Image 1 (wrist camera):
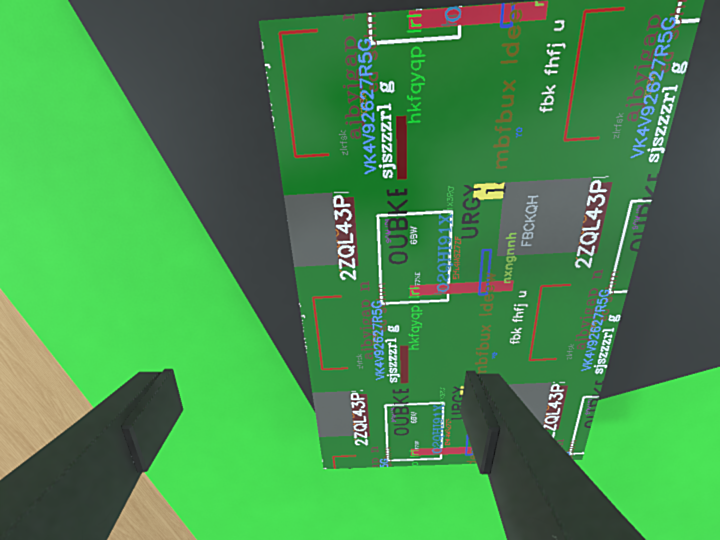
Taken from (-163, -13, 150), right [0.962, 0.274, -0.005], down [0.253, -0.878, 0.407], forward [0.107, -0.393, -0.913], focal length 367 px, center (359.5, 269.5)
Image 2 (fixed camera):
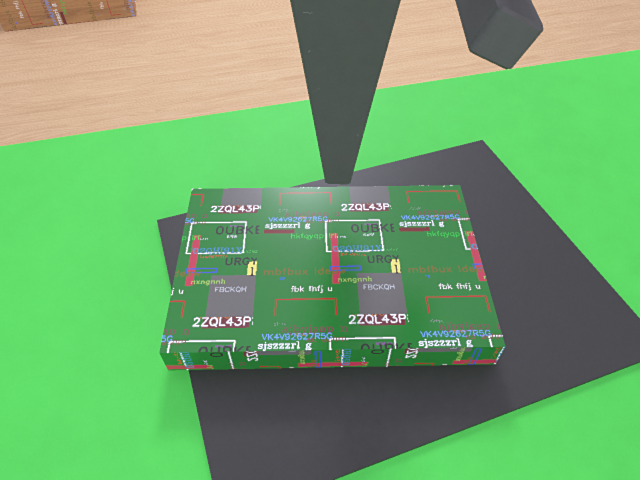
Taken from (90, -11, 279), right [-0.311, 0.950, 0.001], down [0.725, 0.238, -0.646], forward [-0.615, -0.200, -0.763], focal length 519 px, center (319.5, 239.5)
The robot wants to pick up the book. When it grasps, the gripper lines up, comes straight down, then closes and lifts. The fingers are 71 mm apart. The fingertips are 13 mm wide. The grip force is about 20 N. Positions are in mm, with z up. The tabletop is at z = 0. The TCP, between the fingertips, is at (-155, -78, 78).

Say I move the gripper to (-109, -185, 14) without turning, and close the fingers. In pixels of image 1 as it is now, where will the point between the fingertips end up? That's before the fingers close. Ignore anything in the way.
(369, 473)

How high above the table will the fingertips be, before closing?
14 mm

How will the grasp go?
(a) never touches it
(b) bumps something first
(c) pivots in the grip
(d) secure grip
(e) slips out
a

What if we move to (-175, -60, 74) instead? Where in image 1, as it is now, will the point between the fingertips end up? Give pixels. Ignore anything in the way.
(254, 300)

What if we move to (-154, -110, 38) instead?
(314, 378)

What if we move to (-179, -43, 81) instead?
(240, 239)

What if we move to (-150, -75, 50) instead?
(345, 323)

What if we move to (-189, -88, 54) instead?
(215, 335)

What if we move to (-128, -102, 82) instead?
(392, 487)

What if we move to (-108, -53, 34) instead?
(482, 274)

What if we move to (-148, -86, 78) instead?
(337, 416)
